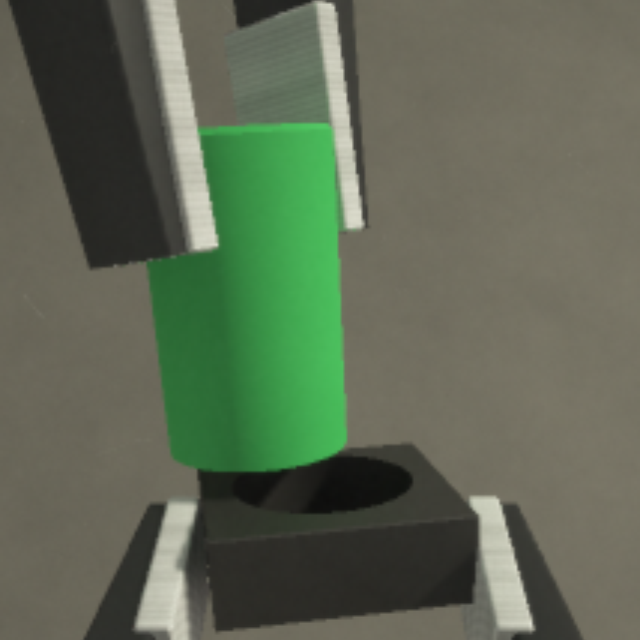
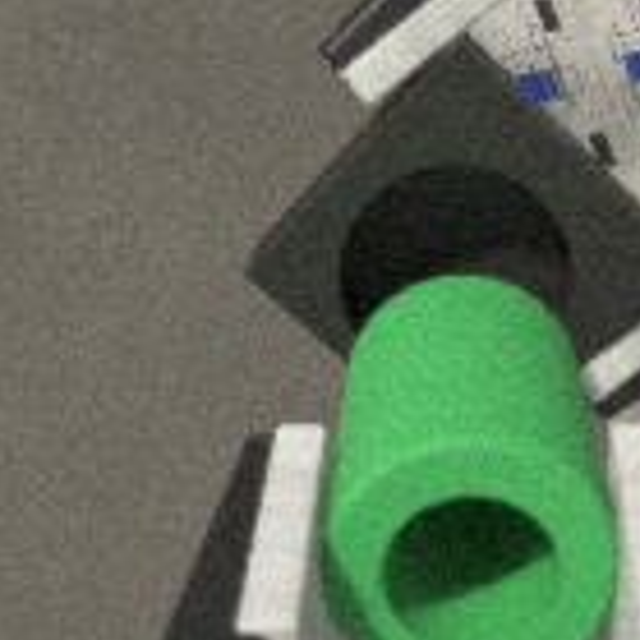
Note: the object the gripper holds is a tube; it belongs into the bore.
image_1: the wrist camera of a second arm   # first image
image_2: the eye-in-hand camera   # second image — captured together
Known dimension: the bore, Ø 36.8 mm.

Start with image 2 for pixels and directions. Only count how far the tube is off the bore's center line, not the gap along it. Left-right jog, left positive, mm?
1.4 mm

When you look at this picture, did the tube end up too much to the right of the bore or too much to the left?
right

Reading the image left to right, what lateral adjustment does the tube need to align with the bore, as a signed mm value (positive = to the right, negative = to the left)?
-1.4 mm

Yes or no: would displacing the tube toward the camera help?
Yes

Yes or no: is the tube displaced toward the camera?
No
